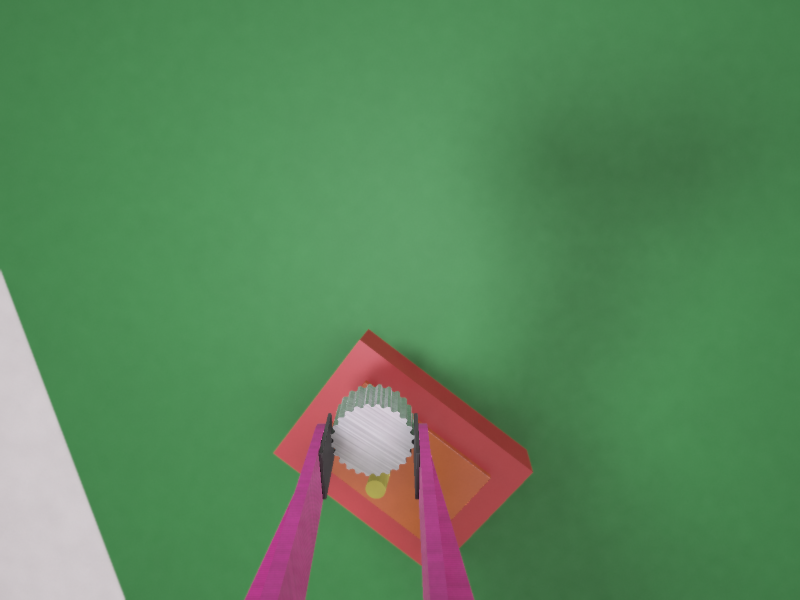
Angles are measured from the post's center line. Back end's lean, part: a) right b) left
a
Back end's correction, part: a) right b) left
b
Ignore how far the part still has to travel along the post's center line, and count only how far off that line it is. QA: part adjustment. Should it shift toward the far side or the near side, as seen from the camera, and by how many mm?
Far side, 32.9 mm
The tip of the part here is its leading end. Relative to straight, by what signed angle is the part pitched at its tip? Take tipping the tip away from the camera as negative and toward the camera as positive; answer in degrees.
+4°
